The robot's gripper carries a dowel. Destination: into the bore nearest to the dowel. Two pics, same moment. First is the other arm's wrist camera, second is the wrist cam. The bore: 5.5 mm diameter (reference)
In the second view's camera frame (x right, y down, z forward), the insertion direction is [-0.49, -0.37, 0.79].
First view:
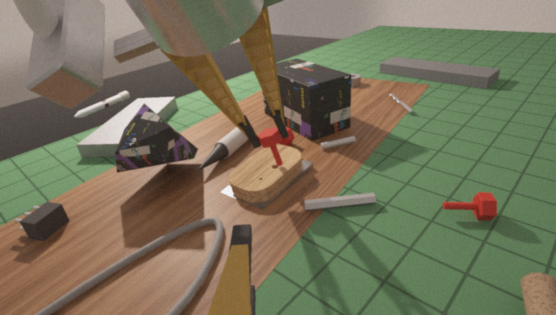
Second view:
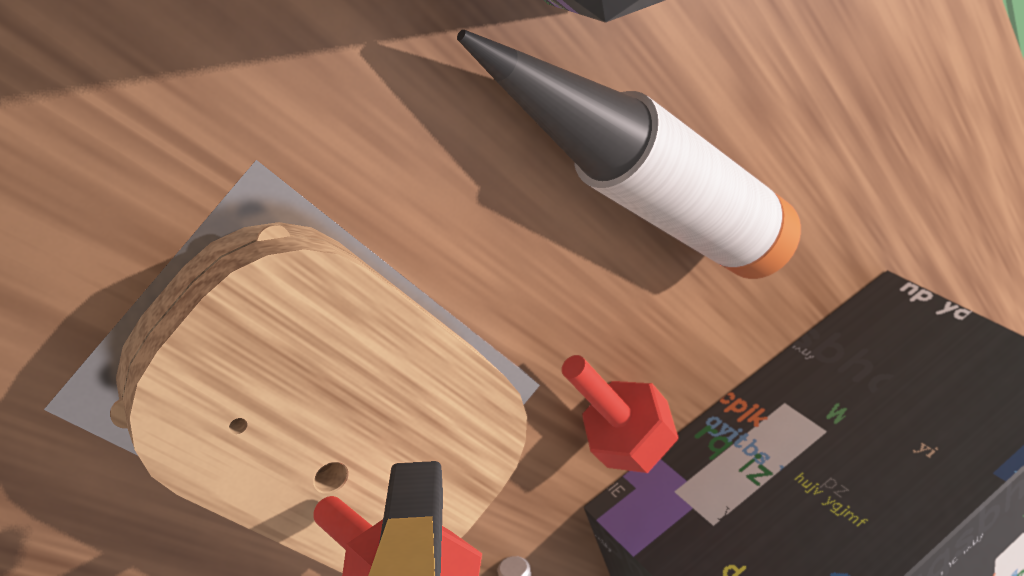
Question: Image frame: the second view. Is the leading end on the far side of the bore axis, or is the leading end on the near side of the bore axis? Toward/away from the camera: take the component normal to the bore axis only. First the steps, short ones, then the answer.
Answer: The second view: leading end at (328, 511), bore at (331, 477)
The first view: leading end at (280, 164), bore at (275, 166)
Let g be the gap along the axis, d the offset away from the second view's camera, and s the offset to the right in the second view
s ≈ -3.1 mm
In the second view it looks 4.3 mm out along the axis: 0.63 g + 0.78 d + 0.01 s = 4.3
In the first view it looks 4.5 mm across the axis (right is positive): 0.92 d - 0.4 s = 4.5
Solving: g = 2.5 mm, d = 3.5 mm
=> Far side
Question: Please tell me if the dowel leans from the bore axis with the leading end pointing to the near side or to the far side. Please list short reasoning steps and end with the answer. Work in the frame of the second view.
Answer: Leading end at (328, 511)
10 mm back along its center line: (356, 535)
If it were straight, that would be at (350, 548)
The difference has a component of 6.0 px to the near side
At about 4.82 px/mm, that's 6.0 / 4.82 = 1.2 mm
Its back end leans asin(1.2 / 10) = 7° that way, so its leading end points to the far side
=> Far side
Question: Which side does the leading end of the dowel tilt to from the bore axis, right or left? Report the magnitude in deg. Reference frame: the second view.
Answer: 10° left
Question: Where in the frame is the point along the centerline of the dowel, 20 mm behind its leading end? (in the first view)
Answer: (272, 144)
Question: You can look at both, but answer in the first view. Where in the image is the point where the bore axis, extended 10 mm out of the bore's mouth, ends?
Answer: (273, 157)
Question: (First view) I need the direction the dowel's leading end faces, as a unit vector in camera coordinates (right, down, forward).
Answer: [0.33, 0.83, 0.45]
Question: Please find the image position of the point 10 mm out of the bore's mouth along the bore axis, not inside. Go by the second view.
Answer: (353, 512)
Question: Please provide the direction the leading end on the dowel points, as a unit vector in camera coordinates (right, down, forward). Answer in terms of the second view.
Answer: [-0.59, -0.18, 0.79]
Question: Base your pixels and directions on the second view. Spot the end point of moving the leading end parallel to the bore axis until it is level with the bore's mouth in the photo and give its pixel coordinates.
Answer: (323, 502)
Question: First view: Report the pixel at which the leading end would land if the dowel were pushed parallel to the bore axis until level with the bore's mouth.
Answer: (280, 166)
